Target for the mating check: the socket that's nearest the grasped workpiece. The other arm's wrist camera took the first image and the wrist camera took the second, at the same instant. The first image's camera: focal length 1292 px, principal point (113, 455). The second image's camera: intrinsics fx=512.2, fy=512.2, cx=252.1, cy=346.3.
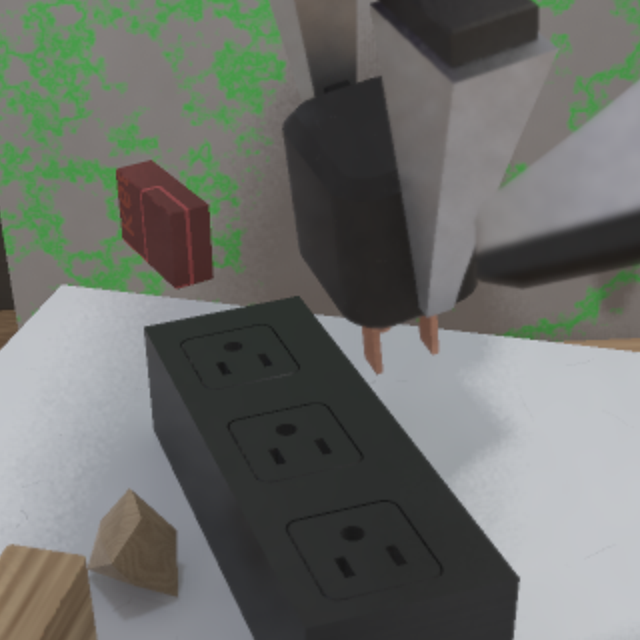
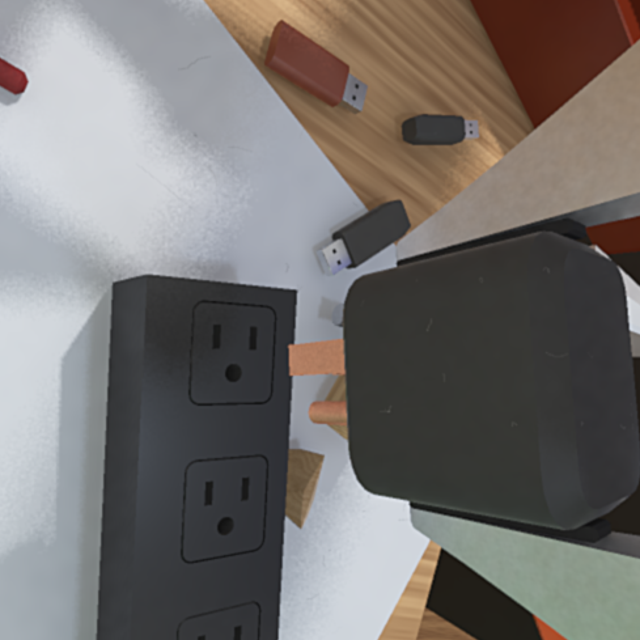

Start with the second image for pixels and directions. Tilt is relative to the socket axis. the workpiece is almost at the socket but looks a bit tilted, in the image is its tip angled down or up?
its tip is angled down.

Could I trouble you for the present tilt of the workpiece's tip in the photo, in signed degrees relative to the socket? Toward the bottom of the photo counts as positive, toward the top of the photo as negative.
+9°

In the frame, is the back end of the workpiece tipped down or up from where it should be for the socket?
up

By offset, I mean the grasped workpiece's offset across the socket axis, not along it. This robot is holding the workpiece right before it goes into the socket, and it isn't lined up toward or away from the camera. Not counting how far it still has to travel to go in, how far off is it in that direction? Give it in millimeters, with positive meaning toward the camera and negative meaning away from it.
+7.2 mm

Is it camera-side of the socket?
Yes.

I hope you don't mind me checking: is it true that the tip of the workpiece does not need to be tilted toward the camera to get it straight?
Yes

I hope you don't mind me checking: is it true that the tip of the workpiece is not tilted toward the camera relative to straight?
No

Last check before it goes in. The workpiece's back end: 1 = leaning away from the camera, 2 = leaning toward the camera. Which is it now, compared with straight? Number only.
1

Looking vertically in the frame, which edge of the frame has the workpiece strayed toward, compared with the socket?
The bottom edge

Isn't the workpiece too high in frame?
No

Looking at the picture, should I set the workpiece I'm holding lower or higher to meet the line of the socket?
higher
